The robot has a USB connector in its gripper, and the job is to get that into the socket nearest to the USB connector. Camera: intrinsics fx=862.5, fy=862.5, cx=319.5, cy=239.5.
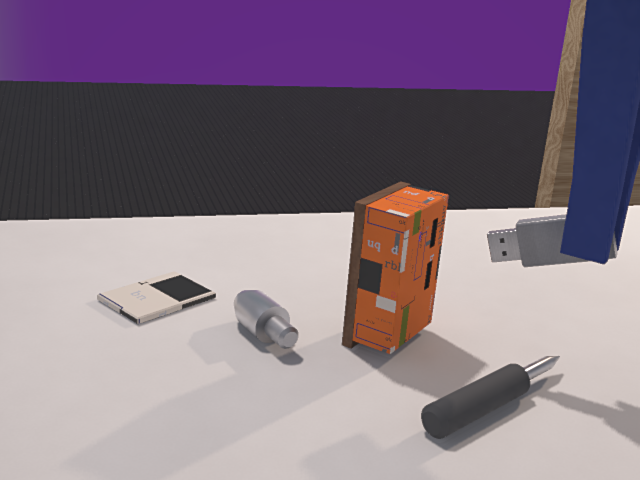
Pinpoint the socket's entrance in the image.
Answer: [433, 233]

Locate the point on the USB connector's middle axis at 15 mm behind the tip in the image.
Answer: [528, 242]

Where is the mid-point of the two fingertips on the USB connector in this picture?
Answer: [589, 251]

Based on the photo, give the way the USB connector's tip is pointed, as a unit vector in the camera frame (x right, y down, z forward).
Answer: [-0.90, 0.11, 0.43]

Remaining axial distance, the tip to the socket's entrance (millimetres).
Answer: 24.8 mm

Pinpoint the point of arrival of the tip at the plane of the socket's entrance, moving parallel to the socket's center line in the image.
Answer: [434, 231]

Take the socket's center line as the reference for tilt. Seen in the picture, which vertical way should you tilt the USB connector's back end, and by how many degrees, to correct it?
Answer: Down, 21°

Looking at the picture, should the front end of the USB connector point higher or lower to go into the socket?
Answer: higher

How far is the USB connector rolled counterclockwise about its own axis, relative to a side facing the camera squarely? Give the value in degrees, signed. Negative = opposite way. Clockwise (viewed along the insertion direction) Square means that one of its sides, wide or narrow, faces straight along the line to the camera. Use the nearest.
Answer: 15
